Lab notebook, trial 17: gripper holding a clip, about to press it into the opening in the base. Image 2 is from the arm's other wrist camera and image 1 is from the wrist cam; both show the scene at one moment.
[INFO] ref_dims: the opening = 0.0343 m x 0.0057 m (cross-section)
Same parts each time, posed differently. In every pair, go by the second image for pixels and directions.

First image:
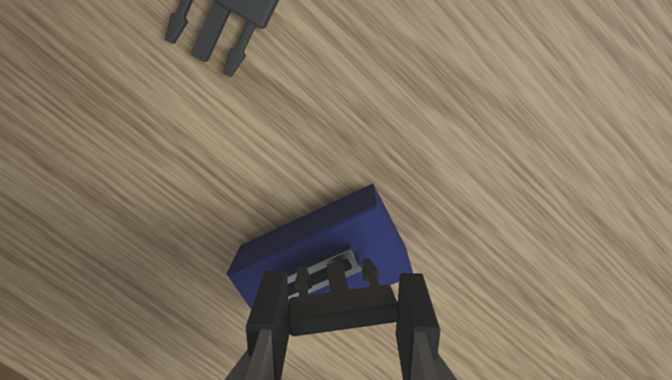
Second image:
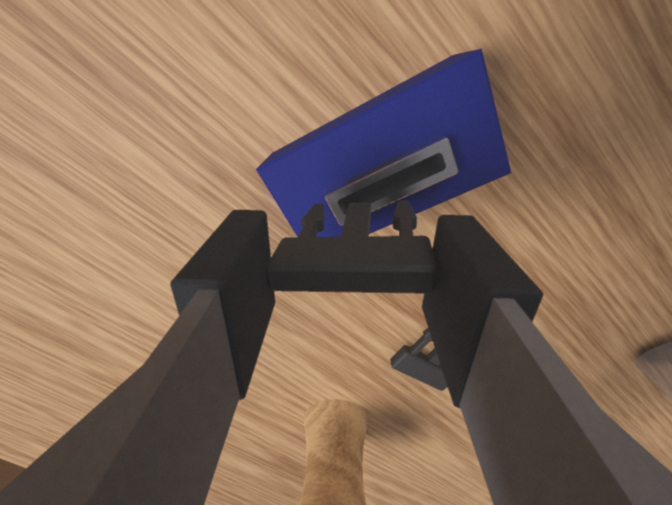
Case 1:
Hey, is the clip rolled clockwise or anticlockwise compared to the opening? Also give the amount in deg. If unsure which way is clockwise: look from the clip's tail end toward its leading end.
Clockwise, 22°
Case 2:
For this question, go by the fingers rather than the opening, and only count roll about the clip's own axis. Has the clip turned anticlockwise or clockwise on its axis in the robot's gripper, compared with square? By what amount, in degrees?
Anticlockwise, 6°
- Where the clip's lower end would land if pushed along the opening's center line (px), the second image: (360, 206)
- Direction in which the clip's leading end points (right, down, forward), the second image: [0.14, -0.53, 0.84]

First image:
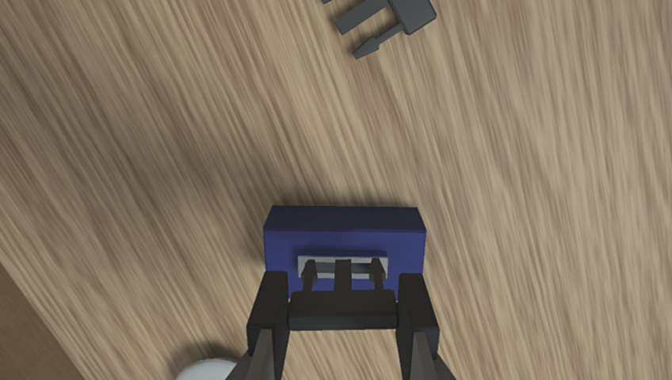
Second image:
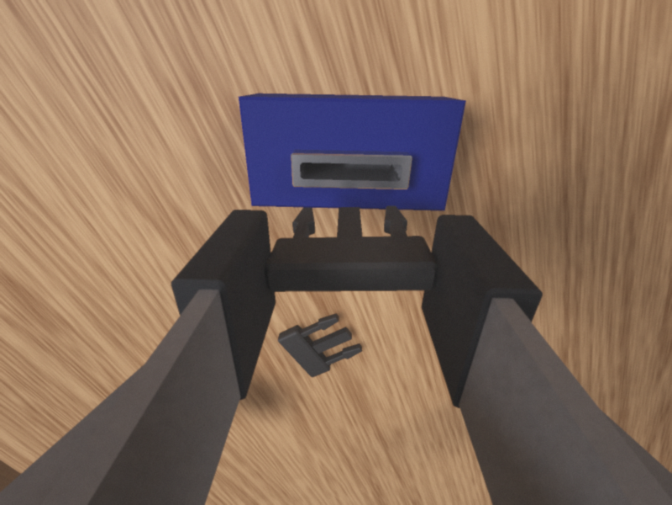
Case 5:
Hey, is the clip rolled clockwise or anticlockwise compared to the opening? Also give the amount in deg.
Anticlockwise, 3°
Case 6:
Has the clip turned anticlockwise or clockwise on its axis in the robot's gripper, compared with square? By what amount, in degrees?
Anticlockwise, 3°
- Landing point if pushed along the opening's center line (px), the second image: (348, 199)
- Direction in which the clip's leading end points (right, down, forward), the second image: [0.03, -0.48, 0.88]

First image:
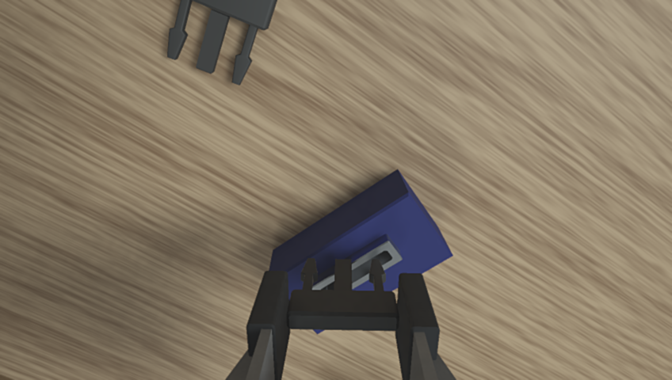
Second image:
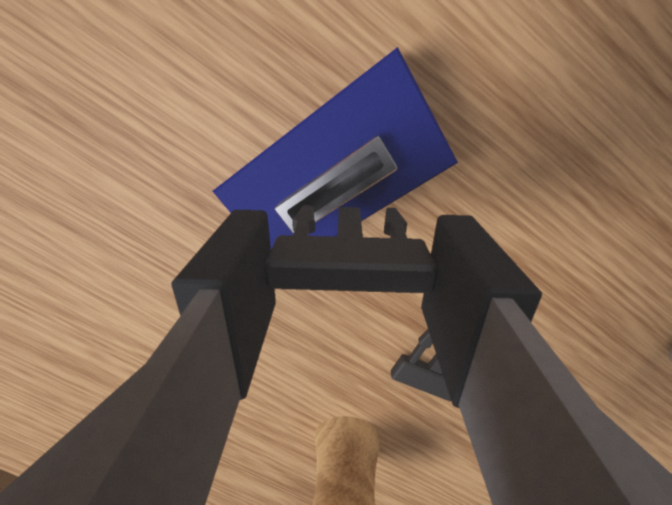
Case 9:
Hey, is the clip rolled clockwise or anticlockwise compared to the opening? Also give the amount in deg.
Clockwise, 36°
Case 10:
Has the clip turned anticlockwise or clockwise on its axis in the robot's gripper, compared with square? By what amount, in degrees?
0°
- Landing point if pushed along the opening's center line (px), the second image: (349, 211)
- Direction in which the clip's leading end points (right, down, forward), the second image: [0.03, -0.48, 0.88]

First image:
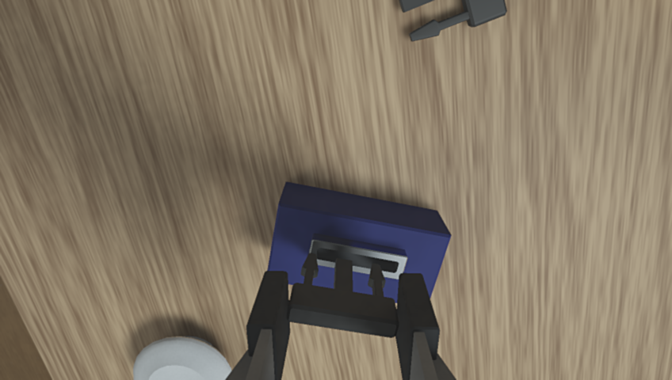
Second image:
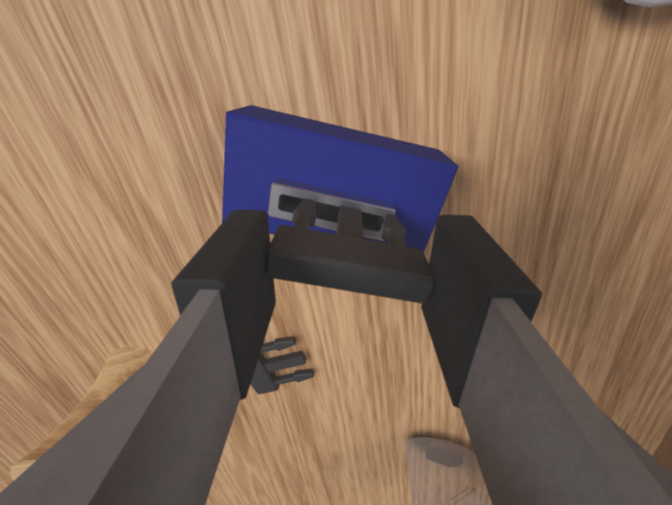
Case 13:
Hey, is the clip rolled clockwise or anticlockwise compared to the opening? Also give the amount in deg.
Anticlockwise, 2°
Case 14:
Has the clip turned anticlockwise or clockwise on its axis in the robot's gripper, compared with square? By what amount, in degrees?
Clockwise, 10°
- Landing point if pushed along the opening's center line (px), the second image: (349, 211)
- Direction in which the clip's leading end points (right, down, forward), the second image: [0.03, -0.48, 0.88]
